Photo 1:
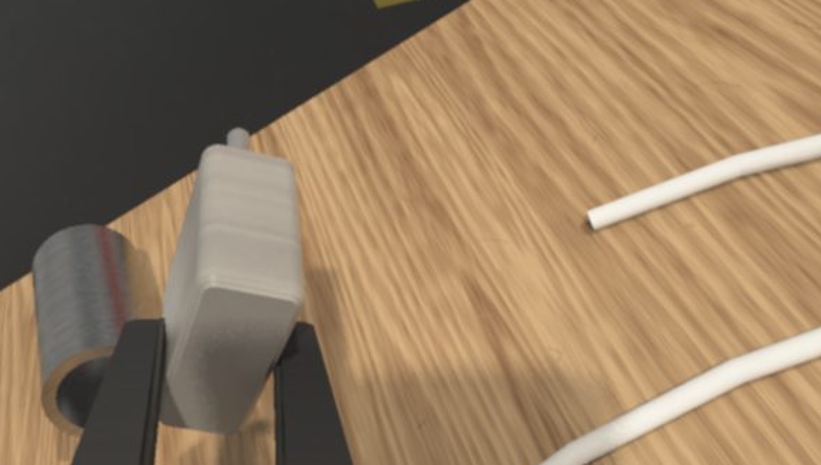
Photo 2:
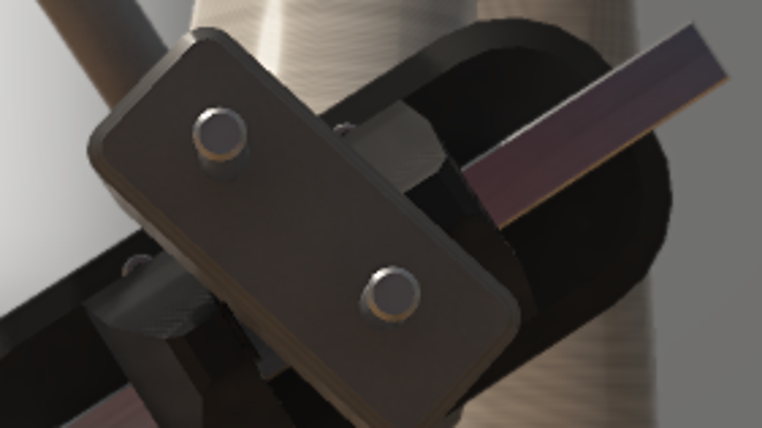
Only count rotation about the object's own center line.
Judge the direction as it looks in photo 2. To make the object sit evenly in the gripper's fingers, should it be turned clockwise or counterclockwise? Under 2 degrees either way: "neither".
clockwise
